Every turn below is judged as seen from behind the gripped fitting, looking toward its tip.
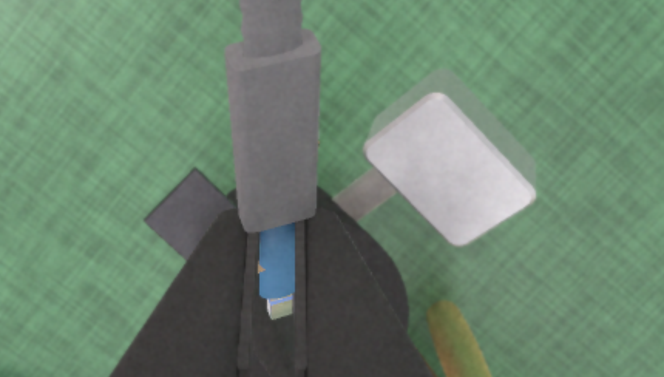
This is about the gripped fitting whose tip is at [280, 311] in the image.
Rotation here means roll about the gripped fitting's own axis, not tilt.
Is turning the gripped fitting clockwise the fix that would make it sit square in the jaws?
yes

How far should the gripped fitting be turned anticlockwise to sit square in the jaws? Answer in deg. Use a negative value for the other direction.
-19
